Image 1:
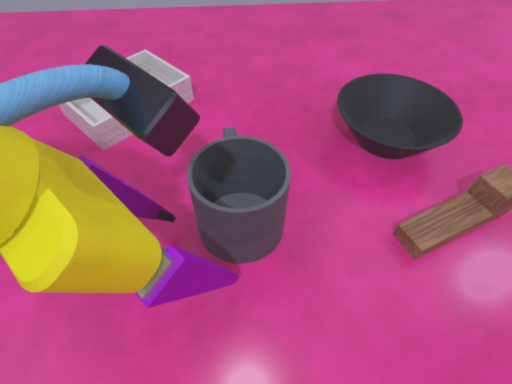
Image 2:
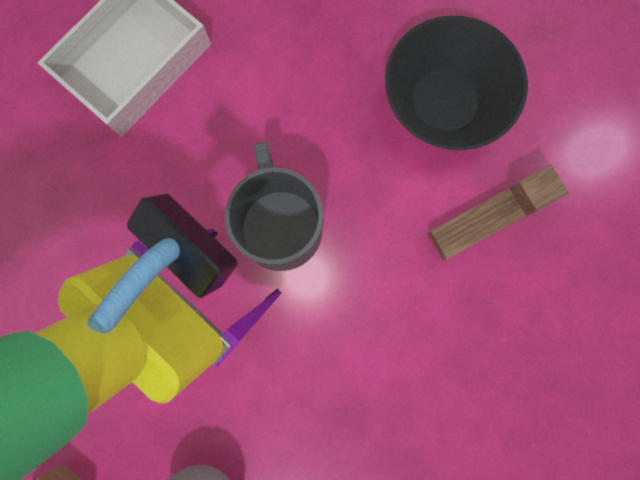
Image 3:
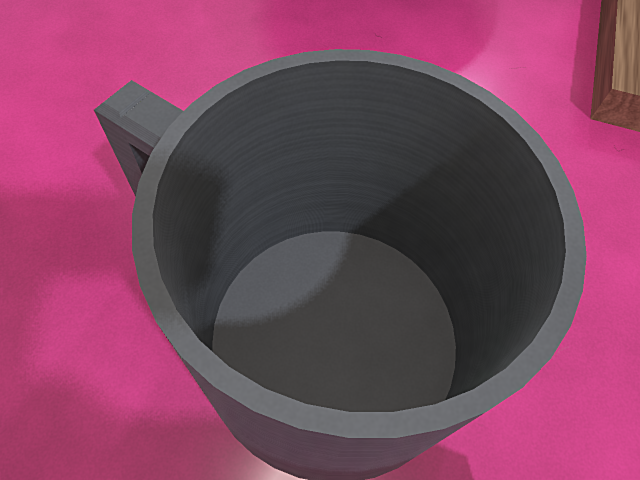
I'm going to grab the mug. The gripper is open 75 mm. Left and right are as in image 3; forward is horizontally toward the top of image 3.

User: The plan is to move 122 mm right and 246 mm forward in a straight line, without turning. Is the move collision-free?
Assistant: No
